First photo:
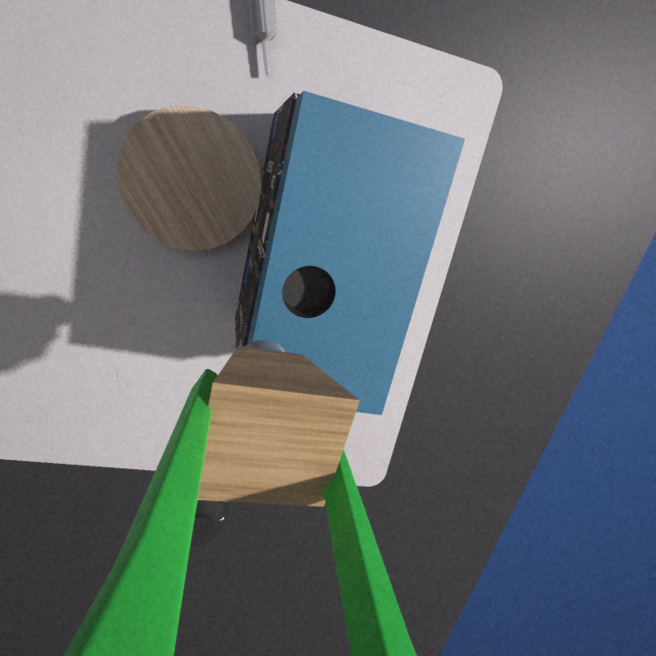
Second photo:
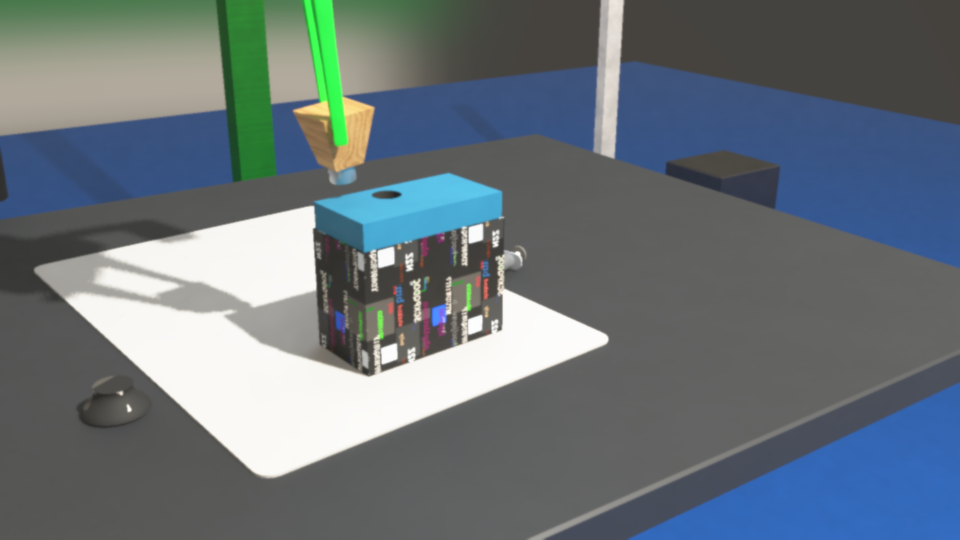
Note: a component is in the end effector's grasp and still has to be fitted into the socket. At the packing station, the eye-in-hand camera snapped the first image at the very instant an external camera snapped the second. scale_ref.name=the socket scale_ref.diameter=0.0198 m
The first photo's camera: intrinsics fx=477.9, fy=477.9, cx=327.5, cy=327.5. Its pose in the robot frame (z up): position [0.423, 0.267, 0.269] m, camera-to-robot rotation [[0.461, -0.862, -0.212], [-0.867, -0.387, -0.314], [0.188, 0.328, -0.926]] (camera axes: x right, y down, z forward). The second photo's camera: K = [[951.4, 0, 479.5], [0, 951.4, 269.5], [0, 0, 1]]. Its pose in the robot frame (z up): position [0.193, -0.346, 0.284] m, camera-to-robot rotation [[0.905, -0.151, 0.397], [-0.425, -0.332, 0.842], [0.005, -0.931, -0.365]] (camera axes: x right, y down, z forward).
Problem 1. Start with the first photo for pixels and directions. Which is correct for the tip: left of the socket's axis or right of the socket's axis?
Left
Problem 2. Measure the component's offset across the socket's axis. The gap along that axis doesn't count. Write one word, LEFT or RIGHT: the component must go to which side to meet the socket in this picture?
RIGHT
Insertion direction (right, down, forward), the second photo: [-0.01, 0.93, 0.36]
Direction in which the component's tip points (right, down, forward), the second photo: [0.07, 0.89, 0.45]
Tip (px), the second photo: [343, 180]
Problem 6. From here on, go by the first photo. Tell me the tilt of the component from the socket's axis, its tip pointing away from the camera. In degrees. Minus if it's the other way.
-6
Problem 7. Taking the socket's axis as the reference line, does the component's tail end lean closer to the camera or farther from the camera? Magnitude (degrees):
Farther, 6°
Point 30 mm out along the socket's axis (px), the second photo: [385, 150]
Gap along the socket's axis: 11.4 mm
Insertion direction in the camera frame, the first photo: [-0.19, -0.33, 0.93]
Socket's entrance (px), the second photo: [386, 194]
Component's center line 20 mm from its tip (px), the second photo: [339, 150]
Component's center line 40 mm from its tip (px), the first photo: [271, 432]
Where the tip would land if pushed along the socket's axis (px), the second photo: [344, 196]
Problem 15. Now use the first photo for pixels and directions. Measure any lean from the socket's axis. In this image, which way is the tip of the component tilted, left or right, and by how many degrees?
Right, 2 degrees
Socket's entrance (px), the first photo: [309, 292]
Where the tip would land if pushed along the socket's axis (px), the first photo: [260, 348]
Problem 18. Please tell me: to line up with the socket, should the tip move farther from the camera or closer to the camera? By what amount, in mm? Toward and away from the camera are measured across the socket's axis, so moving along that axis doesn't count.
Closer, 14.9 mm
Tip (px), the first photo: [262, 360]
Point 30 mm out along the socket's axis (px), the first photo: [324, 317]
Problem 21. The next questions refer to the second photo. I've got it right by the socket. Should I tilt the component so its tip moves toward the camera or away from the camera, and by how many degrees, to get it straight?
Tip toward the camera, 5°
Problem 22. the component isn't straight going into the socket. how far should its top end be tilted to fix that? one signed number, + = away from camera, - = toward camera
+5°
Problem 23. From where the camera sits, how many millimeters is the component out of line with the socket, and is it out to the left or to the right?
27.7 mm, to the left
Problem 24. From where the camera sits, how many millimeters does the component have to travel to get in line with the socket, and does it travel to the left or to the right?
27.7 mm, to the right
